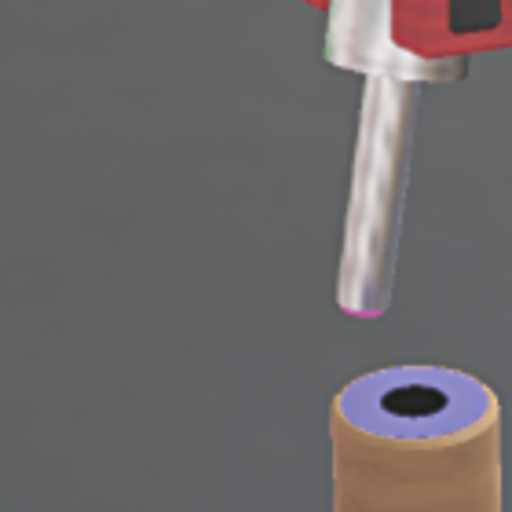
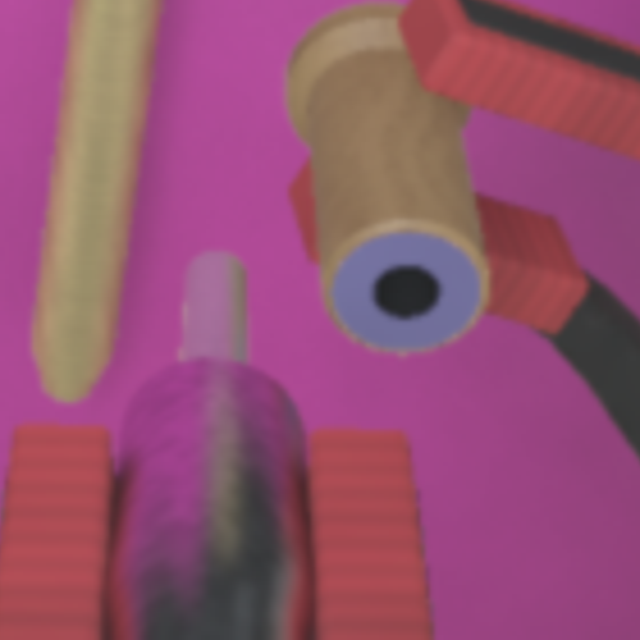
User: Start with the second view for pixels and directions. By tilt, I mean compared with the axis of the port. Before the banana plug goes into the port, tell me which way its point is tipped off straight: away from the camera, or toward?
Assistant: Away
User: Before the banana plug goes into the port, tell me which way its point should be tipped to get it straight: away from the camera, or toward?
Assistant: Toward
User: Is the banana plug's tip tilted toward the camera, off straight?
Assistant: No.
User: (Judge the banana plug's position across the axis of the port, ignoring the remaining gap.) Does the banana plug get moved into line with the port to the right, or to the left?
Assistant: right
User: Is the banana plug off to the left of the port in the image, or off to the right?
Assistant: It's off to the left.
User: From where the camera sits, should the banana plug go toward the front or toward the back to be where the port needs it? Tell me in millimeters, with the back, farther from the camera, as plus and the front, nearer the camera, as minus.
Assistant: +3.1 mm
